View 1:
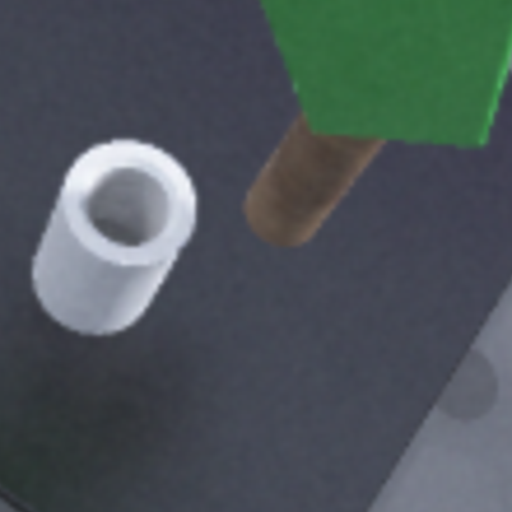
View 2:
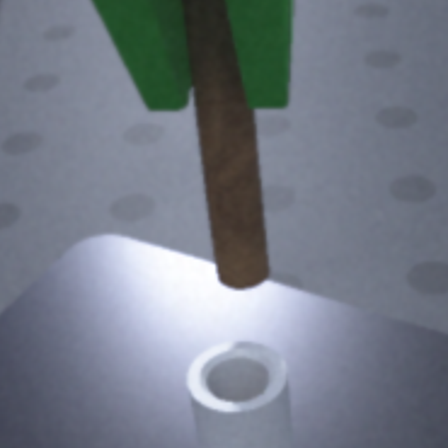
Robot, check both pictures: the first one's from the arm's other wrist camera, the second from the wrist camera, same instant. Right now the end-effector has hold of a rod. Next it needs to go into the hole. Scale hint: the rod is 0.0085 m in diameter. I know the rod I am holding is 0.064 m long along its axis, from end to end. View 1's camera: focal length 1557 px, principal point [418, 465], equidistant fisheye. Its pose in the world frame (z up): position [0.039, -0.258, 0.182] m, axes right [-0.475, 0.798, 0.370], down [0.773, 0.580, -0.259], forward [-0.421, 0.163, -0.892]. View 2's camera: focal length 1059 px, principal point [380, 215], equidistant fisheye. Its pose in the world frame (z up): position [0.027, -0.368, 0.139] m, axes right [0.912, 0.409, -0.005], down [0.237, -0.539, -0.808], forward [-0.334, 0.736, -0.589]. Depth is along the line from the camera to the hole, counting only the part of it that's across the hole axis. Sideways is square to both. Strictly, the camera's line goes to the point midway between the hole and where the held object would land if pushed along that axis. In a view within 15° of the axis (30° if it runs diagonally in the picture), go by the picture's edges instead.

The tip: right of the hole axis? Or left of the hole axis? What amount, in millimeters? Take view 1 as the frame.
right, 14.9 mm

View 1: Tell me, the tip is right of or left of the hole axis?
right
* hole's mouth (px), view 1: [130, 202]
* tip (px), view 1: [281, 211]
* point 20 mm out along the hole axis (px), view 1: [171, 121]
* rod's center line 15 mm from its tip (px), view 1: [324, 150]
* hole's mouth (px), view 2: [237, 375]
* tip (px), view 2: [243, 273]
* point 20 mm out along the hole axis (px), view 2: [224, 273]
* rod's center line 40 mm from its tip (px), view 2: [218, 47]
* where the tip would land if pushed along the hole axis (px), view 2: [246, 307]
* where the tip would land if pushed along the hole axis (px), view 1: [263, 236]
